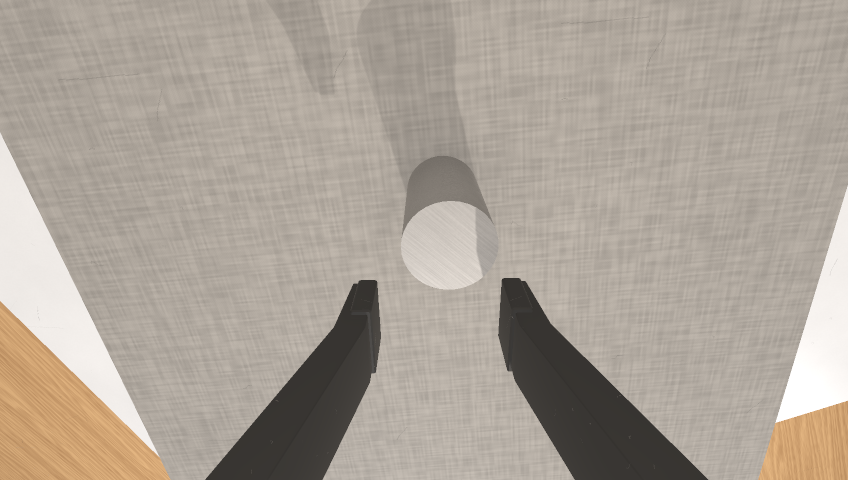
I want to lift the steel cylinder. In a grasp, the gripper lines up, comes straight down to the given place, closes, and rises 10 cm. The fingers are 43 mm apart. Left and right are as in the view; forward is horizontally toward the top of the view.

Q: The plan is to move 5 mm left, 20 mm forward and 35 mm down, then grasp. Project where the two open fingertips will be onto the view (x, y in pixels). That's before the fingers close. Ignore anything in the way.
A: [373, 221] and [477, 219]

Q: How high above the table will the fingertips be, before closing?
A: 42 mm

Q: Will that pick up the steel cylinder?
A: No

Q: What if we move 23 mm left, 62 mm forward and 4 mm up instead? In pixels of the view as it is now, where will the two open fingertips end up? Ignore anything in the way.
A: [290, 138] and [437, 136]

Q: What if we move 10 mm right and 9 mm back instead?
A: [406, 331] and [523, 329]

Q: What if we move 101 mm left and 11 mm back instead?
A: [105, 334] and [221, 333]

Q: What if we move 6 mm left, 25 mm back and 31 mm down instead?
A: [375, 318] and [471, 317]

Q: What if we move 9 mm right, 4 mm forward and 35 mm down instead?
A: [408, 256] and [509, 254]

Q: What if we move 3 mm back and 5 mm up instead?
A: [378, 324] and [501, 322]

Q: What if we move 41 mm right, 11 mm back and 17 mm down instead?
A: [484, 308] and [591, 307]

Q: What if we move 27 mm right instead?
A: [453, 309] and [573, 307]
